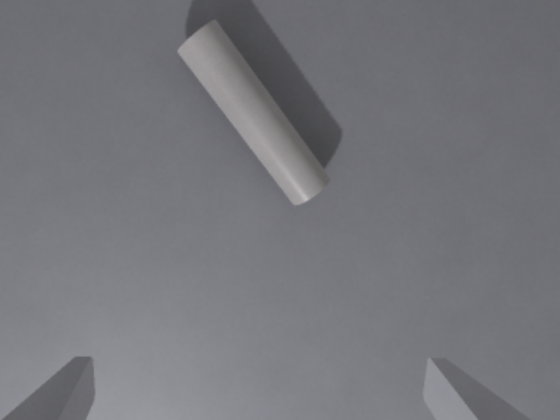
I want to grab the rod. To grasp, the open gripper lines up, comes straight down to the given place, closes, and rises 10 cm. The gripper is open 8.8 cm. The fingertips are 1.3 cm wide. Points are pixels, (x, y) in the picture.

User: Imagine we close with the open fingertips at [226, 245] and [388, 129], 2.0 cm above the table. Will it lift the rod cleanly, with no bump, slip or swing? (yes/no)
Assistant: no
